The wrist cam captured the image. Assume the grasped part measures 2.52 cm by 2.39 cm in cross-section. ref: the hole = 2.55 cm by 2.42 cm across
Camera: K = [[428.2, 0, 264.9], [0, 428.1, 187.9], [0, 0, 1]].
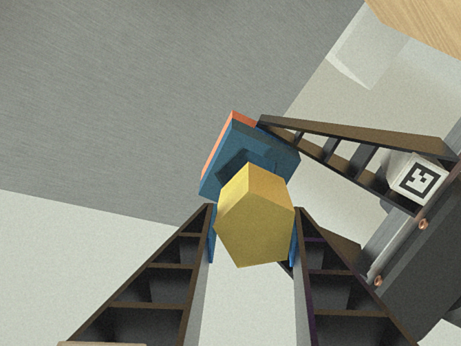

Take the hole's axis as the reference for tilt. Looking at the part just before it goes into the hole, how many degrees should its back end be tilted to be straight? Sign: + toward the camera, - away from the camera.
-13°

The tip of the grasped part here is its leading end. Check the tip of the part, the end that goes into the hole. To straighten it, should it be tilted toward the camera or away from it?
Toward the camera

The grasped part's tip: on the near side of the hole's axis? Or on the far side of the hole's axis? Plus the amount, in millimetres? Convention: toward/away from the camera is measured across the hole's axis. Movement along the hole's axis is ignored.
Far side, 2.0 mm

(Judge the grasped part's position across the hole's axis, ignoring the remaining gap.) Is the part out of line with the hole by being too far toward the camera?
No

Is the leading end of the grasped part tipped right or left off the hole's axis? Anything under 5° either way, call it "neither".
neither

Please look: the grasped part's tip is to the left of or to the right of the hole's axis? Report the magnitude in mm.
Right, 1.7 mm

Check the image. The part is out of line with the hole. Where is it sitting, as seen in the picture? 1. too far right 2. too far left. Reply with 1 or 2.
1
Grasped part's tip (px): (254, 193)
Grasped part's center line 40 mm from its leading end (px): (256, 229)
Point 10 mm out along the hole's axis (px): (249, 189)
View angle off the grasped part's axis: 16°
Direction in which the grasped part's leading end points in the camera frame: [-0.04, -0.26, 0.96]
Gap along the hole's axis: 10.3 mm
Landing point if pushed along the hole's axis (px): (253, 181)
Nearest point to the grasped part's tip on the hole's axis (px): (249, 189)
